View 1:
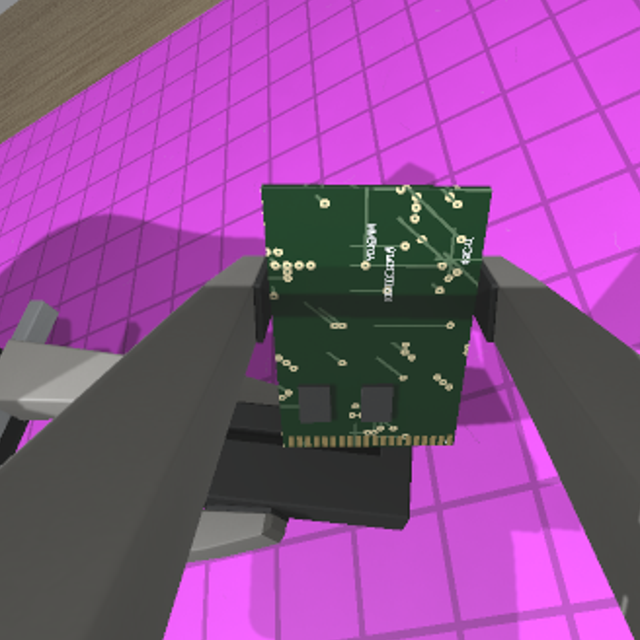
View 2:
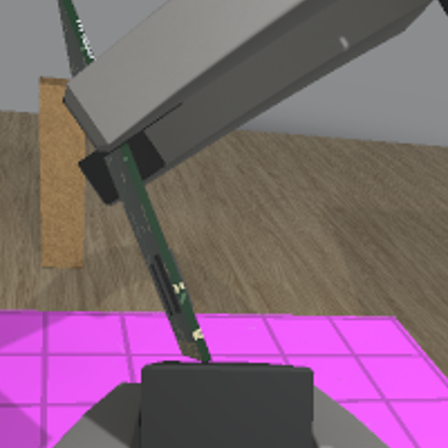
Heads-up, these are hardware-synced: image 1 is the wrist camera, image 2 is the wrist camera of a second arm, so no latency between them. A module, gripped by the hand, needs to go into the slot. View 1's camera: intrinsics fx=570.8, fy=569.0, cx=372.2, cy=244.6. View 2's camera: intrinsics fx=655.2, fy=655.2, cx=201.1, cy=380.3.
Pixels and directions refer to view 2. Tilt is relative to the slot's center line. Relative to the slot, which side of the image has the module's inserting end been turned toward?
Right
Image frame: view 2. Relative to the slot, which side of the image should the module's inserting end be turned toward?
Left
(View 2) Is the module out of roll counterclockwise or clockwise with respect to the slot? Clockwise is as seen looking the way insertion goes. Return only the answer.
counterclockwise
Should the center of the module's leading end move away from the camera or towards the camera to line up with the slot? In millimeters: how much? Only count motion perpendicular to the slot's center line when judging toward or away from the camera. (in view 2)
towards, 18.3 mm
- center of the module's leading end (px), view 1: [368, 444]
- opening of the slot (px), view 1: [294, 439]
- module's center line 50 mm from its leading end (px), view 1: [374, 276]
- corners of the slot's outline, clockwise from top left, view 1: [208, 423], [381, 442], [380, 455], [205, 436]
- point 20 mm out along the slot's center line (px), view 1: [289, 412]
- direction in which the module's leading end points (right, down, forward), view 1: [-0.03, 0.85, 0.53]
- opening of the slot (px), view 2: [198, 362]
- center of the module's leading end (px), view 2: [195, 357]
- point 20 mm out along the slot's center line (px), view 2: [200, 253]
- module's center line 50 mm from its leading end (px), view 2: [105, 128]
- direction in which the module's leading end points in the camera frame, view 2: [0.37, 0.92, 0.11]
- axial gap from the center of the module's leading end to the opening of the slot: 0.9 mm
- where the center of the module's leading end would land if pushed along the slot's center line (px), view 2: [195, 361]
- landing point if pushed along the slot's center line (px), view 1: [368, 445]
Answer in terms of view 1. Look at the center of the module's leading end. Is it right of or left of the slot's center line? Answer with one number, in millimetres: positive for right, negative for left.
18.2
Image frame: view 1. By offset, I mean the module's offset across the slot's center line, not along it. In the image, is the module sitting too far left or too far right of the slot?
Right
